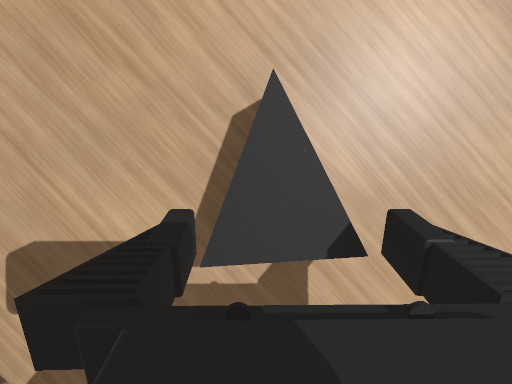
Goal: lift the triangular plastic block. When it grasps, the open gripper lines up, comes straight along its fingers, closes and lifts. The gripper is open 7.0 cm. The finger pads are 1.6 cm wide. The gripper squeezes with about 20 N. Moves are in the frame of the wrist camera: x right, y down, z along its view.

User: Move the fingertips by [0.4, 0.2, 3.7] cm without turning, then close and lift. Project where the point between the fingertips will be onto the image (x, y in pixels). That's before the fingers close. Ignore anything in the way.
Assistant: [289, 226]

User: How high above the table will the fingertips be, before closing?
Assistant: 1.6 cm

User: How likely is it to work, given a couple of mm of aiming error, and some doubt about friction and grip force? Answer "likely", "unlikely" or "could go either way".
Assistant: unlikely

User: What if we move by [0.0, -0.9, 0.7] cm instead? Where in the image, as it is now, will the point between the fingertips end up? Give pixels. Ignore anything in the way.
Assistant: [288, 206]

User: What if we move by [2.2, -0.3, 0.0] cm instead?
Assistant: [348, 223]

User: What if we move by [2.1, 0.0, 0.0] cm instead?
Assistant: [346, 232]
